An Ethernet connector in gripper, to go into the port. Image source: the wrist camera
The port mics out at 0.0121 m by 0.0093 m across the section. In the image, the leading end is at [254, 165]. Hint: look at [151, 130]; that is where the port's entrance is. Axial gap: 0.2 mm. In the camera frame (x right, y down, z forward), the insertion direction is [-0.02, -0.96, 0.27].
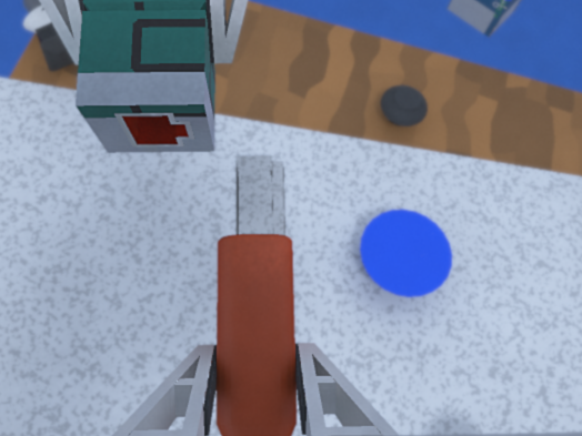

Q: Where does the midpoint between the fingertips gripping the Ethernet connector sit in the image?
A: [256, 356]

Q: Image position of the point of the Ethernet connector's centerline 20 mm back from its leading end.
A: [255, 269]

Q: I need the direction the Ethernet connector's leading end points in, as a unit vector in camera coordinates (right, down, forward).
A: [-0.02, -0.96, 0.27]

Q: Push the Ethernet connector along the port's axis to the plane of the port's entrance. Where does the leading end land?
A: [254, 164]

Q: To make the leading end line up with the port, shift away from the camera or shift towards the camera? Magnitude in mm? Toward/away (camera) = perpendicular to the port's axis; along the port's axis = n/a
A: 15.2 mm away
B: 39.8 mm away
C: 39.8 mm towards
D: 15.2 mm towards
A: D

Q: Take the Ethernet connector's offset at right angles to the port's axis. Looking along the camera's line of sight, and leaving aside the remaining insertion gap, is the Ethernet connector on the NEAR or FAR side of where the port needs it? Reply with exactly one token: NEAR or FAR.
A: FAR

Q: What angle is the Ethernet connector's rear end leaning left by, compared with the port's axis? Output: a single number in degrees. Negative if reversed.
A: 0

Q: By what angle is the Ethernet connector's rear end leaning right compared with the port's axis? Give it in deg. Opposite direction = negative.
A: 0
